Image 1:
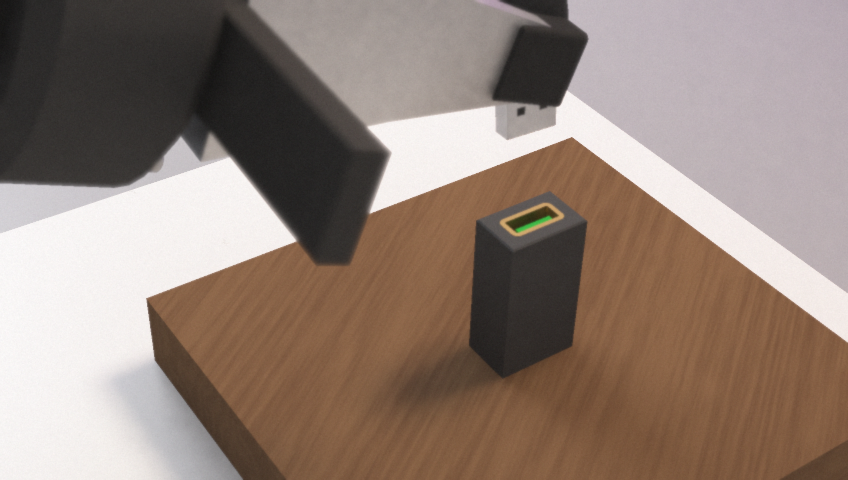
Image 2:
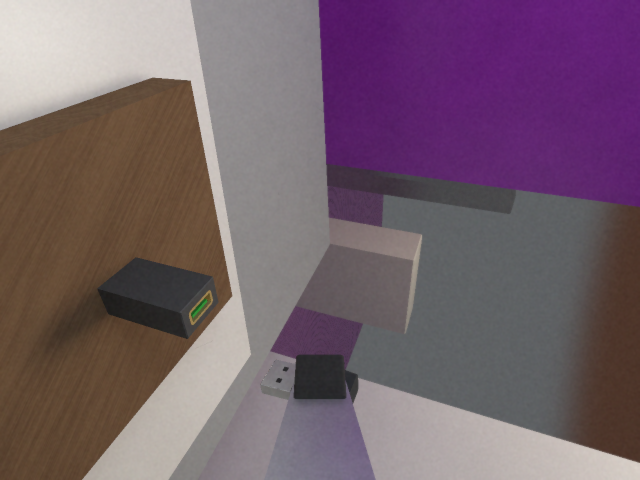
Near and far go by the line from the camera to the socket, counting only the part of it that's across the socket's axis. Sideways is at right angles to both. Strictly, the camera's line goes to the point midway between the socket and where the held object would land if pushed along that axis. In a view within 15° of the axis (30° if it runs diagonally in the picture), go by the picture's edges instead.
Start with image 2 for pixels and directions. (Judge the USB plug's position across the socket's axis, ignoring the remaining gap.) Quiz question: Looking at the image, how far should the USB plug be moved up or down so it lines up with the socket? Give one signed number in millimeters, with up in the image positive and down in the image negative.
+16.3 mm

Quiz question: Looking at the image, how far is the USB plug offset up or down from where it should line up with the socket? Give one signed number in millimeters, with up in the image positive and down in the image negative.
-16.3 mm

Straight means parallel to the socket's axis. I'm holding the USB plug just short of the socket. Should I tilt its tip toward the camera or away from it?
Toward the camera.

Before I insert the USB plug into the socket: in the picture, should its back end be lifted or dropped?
Dropped

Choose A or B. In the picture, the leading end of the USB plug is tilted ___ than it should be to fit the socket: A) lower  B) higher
A

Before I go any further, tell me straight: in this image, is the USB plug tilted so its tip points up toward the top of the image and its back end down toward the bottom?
No

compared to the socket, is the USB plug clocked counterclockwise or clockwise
clockwise
